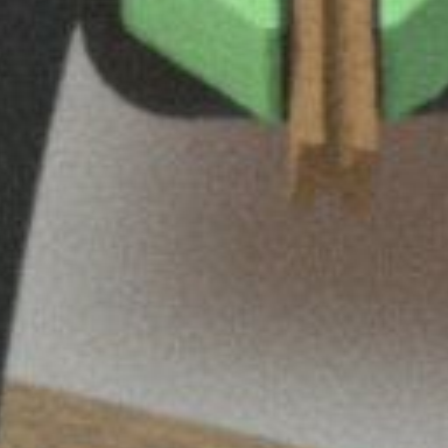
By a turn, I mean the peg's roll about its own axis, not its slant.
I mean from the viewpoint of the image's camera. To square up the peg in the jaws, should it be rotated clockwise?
No

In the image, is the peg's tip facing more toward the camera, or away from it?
Toward

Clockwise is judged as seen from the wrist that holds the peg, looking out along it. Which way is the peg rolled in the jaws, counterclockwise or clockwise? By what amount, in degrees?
Counterclockwise, 9°
